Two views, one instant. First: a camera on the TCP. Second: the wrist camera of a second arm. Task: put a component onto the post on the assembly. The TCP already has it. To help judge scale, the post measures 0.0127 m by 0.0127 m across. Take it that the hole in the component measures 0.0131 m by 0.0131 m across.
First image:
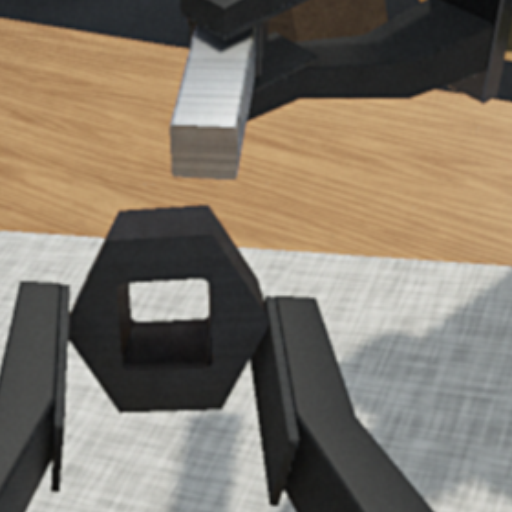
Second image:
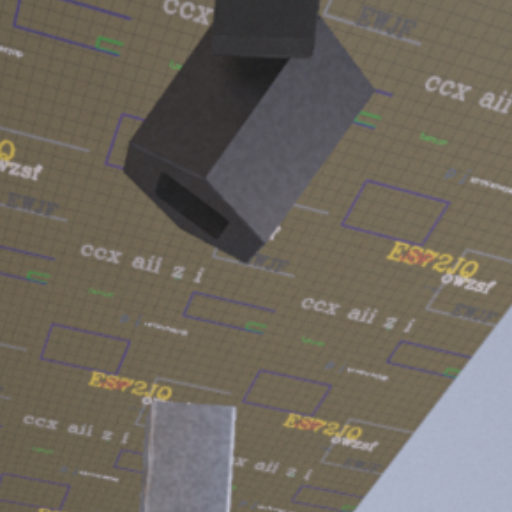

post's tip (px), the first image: [203, 152]
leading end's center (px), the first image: [168, 282]
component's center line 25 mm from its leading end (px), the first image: [165, 320]
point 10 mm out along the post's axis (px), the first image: [196, 185]
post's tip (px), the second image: [189, 413]
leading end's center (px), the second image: [190, 206]
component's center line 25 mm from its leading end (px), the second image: [283, 75]
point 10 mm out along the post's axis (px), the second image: [193, 350]
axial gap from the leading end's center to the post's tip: 33.9 mm
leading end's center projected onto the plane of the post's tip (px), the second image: [176, 414]
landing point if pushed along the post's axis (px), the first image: [195, 159]
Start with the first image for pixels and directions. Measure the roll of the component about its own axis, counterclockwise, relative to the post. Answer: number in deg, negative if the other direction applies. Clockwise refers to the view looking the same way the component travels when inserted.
+4
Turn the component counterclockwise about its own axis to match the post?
no
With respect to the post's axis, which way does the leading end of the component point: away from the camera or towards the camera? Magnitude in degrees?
away, 33 deg
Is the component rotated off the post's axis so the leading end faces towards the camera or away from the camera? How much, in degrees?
away, 33 deg
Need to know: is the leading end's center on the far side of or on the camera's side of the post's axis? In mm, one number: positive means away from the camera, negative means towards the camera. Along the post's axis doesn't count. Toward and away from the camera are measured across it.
+2.0
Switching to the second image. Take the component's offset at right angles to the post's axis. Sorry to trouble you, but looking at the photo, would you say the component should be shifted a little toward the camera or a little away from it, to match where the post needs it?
toward
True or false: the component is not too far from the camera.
False
